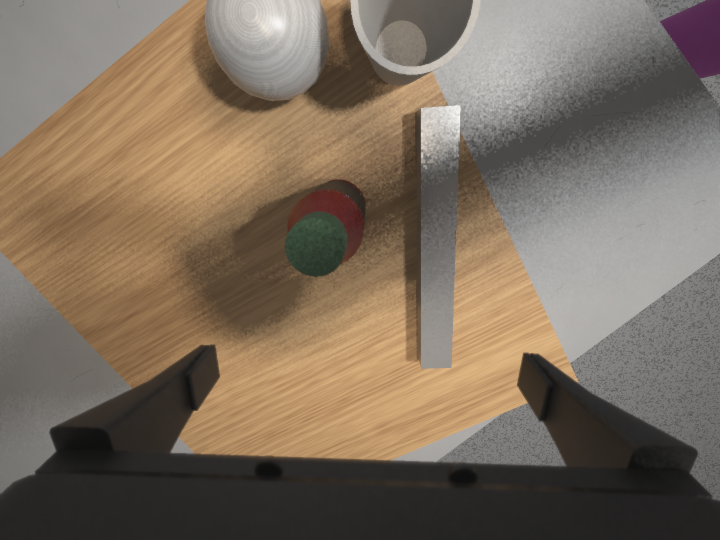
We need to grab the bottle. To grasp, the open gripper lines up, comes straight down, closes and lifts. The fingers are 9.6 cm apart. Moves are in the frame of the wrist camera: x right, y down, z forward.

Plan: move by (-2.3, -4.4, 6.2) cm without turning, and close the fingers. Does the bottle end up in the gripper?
Yes

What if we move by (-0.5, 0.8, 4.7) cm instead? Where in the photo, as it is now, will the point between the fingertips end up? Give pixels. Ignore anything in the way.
(354, 354)

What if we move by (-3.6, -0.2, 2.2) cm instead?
(272, 343)
